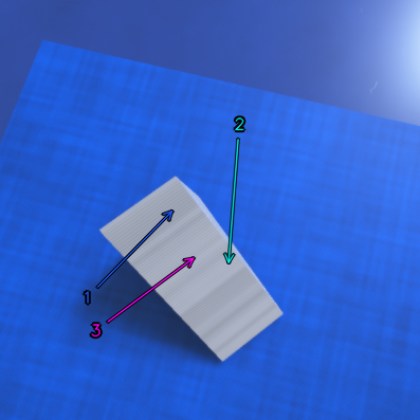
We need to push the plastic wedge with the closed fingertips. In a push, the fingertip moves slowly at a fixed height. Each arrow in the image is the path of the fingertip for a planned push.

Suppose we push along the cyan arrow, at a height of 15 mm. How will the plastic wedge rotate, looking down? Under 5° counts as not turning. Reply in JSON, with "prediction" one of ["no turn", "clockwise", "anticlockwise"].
{"prediction": "clockwise"}
